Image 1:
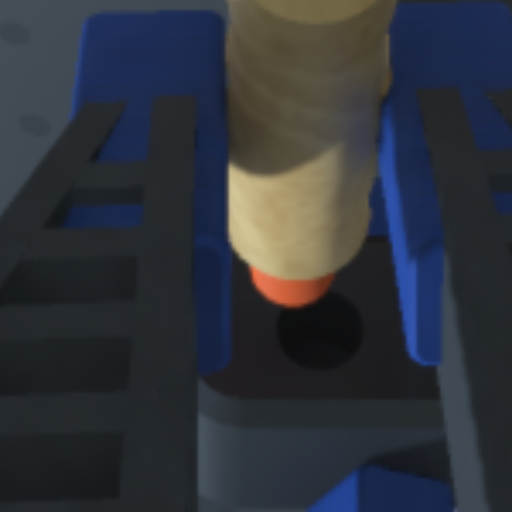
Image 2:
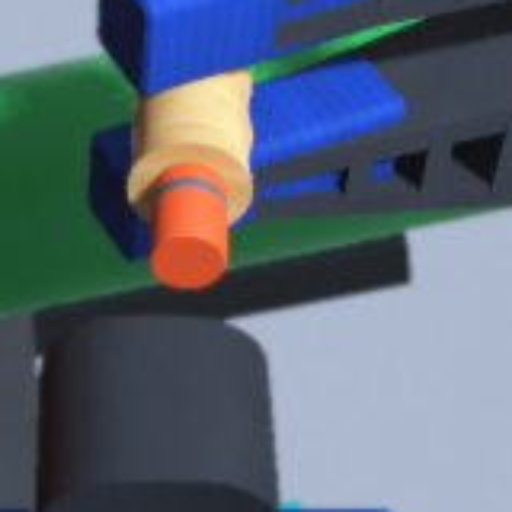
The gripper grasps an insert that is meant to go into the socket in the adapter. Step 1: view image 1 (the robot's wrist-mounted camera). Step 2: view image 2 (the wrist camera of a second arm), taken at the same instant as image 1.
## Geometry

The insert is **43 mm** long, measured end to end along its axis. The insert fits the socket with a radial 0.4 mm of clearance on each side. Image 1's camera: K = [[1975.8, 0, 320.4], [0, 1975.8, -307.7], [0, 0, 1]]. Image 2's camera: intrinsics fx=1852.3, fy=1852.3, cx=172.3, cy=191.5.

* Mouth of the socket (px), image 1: [319, 329]

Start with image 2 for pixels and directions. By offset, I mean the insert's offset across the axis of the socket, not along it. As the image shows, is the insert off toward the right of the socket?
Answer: Yes

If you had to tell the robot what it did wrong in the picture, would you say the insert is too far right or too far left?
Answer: I'd say it's too far right.
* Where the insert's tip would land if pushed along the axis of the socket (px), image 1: [289, 353]
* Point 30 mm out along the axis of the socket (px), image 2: [156, 160]
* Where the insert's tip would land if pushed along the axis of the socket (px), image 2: [193, 387]
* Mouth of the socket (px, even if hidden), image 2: [164, 408]
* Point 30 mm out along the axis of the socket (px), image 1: [331, 132]
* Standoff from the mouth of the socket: 14.1 mm
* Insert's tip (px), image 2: [187, 262]

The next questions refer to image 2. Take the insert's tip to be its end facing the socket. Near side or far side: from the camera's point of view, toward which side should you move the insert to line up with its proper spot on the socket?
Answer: Far side
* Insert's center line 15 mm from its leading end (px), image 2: [191, 148]

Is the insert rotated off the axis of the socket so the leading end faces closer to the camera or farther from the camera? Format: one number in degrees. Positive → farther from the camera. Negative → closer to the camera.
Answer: -1
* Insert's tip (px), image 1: [292, 268]

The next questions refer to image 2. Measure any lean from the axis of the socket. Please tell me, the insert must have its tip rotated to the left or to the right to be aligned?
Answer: To the right.

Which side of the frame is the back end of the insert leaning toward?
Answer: Right

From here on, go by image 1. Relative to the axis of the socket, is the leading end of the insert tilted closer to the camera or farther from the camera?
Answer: Farther

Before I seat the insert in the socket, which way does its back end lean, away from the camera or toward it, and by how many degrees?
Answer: Toward the camera, by 3 degrees.

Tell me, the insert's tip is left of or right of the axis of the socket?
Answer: Left

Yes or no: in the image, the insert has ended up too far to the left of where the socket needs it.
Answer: Yes
